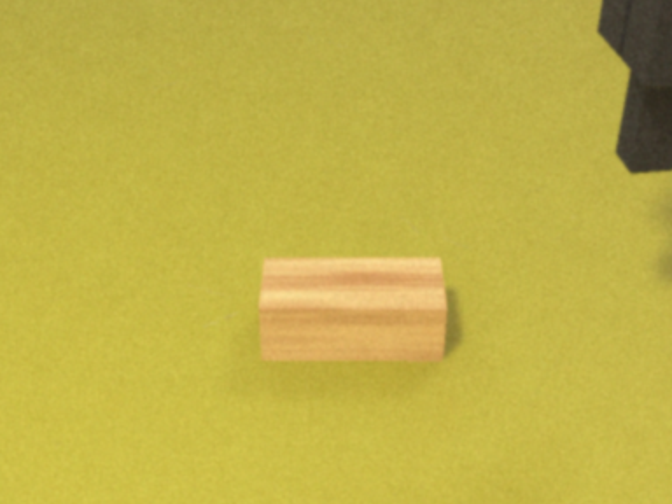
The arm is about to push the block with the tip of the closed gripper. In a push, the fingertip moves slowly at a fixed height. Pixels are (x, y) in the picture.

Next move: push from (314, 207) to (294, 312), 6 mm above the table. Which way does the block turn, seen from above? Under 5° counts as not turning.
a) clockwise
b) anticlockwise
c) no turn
b
